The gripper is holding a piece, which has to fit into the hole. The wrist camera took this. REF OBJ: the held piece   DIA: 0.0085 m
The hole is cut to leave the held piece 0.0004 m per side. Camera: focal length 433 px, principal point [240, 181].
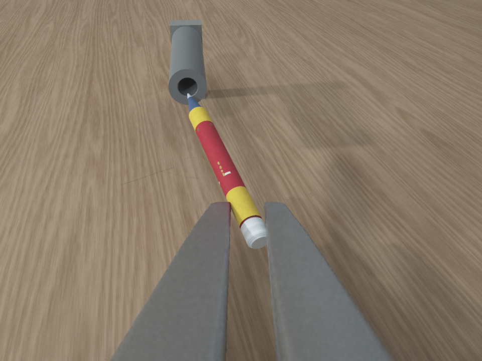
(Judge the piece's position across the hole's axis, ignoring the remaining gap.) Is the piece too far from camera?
Yes

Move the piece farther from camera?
No

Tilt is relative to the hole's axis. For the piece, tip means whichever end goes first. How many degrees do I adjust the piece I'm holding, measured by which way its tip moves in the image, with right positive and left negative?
15.2°

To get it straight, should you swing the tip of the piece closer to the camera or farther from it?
farther
